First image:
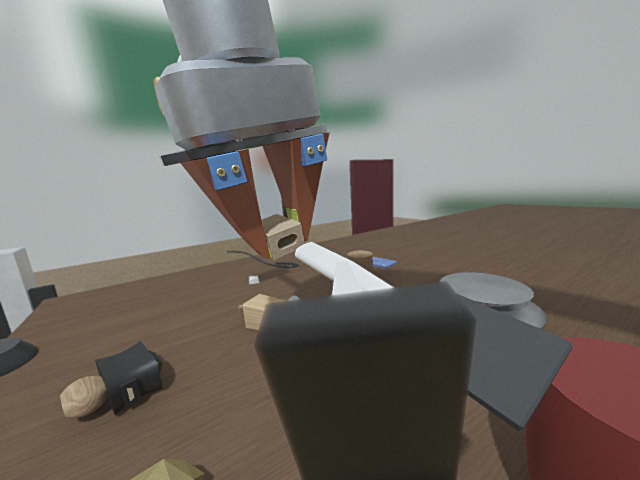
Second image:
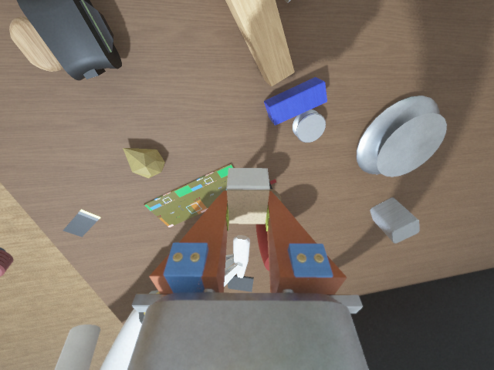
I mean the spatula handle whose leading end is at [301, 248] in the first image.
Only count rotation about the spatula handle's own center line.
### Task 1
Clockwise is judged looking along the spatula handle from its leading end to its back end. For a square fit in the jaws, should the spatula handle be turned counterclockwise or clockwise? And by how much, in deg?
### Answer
Counterclockwise, 7°
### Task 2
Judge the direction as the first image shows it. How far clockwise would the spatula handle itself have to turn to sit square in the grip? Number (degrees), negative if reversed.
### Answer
7
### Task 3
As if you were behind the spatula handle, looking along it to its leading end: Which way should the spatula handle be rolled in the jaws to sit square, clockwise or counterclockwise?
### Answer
Clockwise
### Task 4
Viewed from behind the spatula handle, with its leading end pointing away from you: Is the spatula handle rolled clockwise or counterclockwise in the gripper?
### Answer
Counterclockwise
